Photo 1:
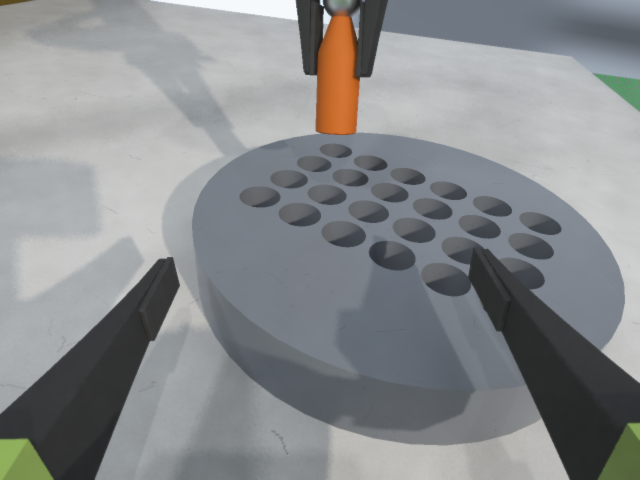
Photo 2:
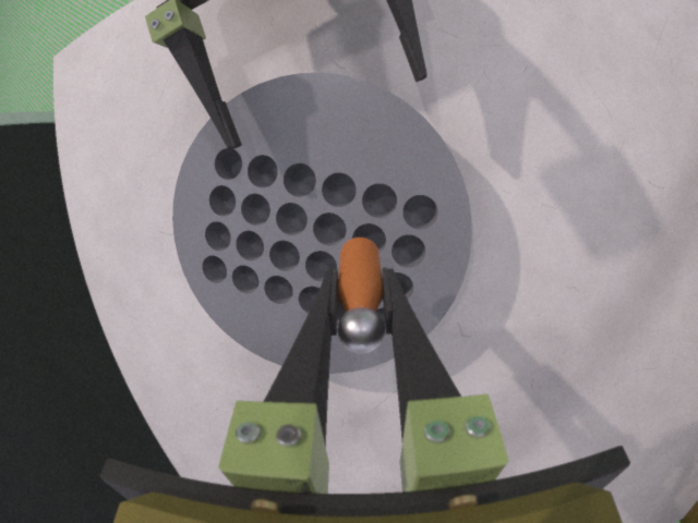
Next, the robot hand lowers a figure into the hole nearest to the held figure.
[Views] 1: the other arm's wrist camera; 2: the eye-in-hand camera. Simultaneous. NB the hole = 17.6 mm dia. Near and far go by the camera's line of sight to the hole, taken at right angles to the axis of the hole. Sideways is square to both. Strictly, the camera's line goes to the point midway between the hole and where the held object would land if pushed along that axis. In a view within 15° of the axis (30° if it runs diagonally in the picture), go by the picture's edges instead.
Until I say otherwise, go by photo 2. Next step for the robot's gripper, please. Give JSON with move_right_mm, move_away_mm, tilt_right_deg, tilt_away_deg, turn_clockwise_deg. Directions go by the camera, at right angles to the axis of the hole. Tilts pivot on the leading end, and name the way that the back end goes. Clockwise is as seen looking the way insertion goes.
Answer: {"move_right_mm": 1.6, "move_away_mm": 1.1, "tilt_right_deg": -12, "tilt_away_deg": -10, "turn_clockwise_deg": 0}
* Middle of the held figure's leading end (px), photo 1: [335, 132]
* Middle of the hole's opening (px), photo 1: [327, 194]
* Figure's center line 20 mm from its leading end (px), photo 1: [338, 78]
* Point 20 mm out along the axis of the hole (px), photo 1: [331, 153]
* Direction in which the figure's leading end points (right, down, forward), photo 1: [-0.04, 0.93, 0.37]
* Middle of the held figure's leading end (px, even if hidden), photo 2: [359, 253]
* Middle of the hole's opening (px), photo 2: [368, 240]
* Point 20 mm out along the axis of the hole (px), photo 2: [364, 251]
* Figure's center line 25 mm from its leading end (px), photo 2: [360, 288]
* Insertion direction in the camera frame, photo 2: [0.13, -0.30, 0.95]
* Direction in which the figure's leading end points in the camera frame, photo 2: [-0.01, -0.51, 0.86]
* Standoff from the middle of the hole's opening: 30.1 mm
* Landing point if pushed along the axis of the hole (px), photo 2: [366, 237]
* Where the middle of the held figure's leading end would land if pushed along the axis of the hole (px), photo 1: [328, 196]
